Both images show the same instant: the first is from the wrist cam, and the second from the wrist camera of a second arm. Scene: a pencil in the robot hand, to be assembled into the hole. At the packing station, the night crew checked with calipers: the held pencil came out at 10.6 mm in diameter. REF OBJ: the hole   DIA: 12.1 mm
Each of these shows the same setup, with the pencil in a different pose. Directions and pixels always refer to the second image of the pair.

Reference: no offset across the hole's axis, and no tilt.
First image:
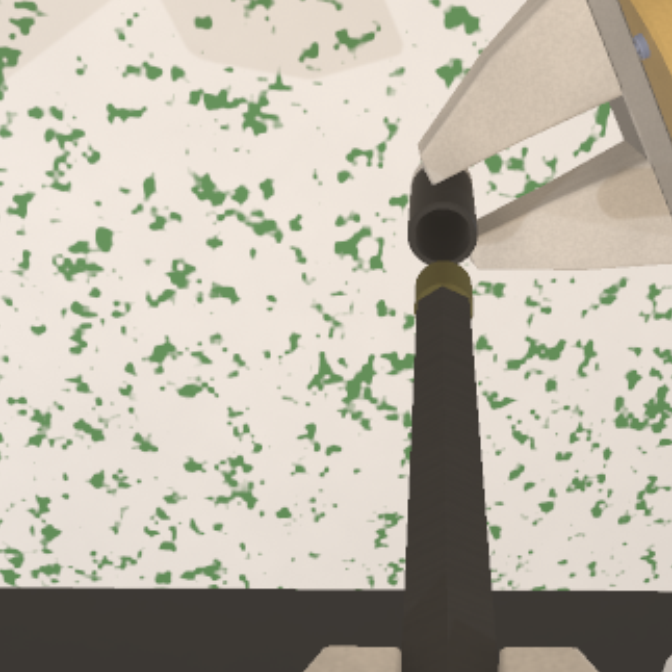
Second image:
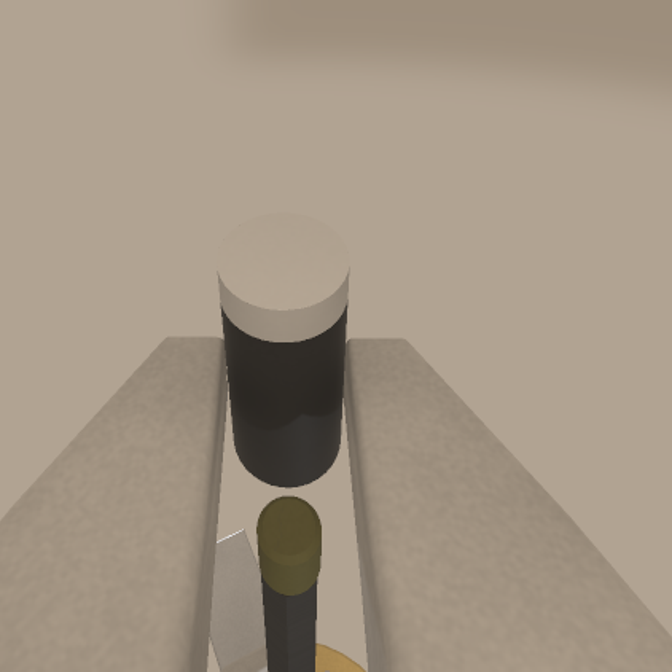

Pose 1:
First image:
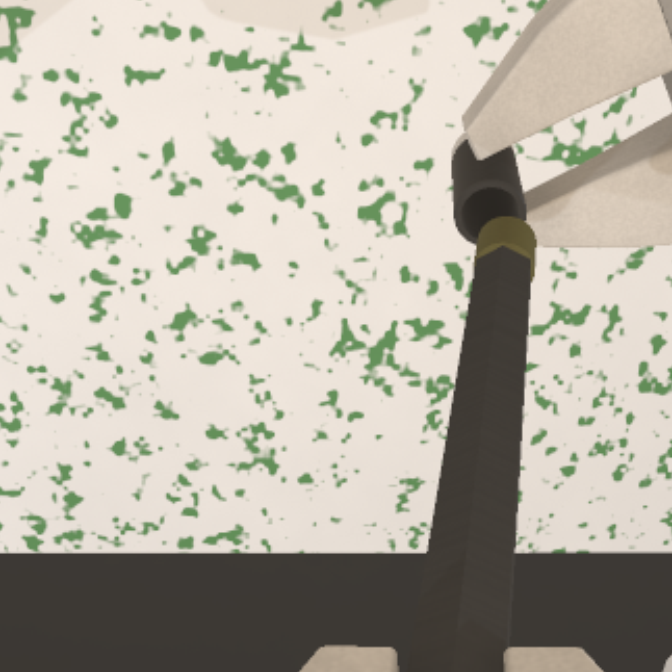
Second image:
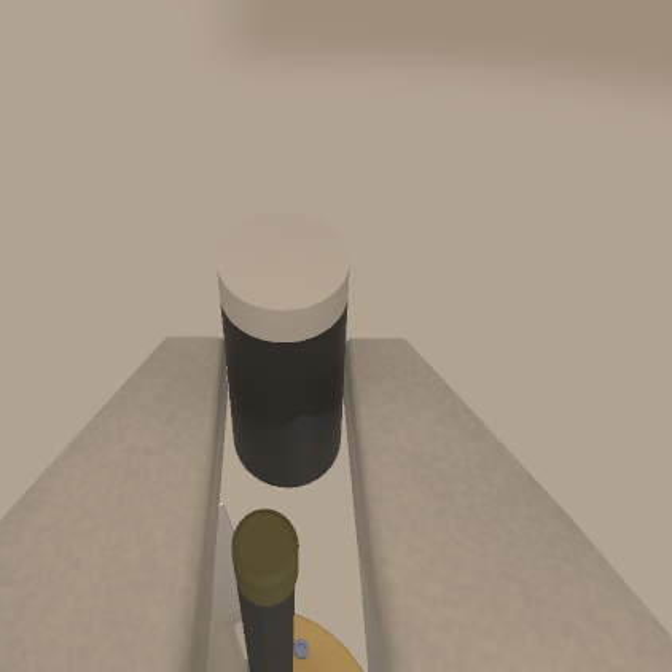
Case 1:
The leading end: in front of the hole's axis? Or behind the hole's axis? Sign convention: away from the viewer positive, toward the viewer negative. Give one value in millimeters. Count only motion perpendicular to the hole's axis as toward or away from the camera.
-3.5
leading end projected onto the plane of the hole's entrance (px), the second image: (259, 460)

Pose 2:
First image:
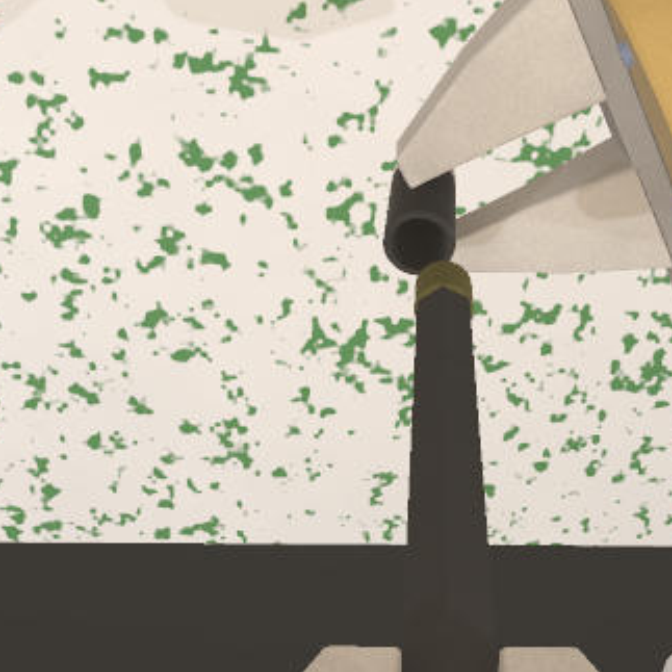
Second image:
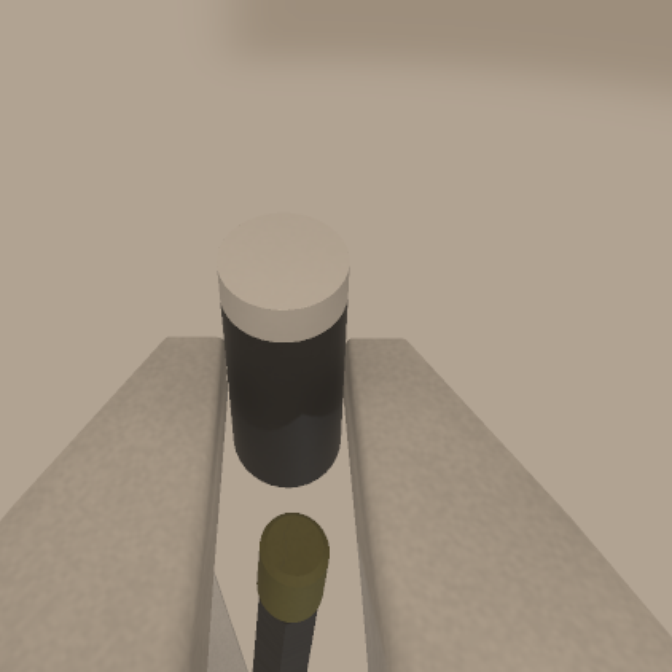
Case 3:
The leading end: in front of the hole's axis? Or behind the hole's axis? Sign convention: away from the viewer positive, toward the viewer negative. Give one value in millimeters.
-5.4
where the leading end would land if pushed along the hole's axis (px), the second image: (294, 473)
